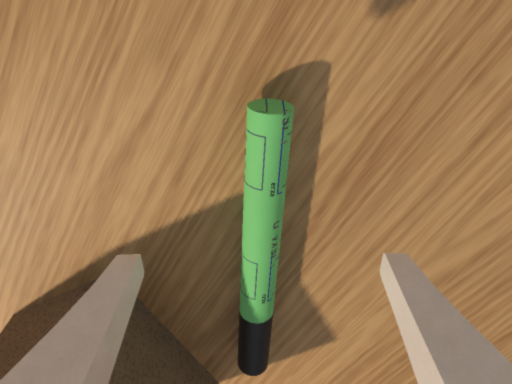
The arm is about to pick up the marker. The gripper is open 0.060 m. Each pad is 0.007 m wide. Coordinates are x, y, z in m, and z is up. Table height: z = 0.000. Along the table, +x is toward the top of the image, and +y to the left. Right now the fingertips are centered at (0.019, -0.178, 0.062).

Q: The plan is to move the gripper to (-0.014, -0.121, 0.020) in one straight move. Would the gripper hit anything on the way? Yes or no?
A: No

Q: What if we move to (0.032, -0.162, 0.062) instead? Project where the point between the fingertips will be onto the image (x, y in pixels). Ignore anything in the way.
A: (196, 222)

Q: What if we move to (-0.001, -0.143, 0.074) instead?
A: (123, 354)

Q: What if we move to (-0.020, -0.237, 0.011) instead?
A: (402, 250)

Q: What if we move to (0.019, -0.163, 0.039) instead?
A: (212, 211)
